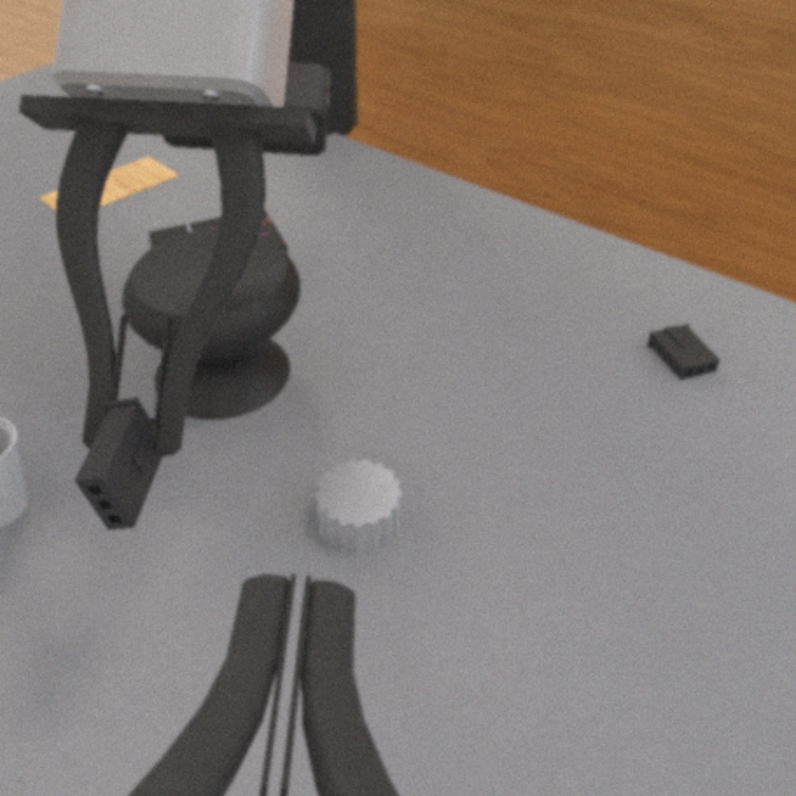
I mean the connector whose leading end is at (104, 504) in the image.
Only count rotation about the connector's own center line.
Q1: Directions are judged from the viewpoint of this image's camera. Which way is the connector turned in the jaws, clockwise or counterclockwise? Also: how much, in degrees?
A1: counterclockwise, 15.3°
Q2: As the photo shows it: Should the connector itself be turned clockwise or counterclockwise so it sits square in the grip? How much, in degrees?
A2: clockwise, 15.3°
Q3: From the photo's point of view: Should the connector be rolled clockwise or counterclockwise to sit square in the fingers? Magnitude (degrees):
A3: clockwise, 15.3°
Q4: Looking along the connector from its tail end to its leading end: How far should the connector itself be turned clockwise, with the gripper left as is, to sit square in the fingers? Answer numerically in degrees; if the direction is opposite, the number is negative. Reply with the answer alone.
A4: -15.3
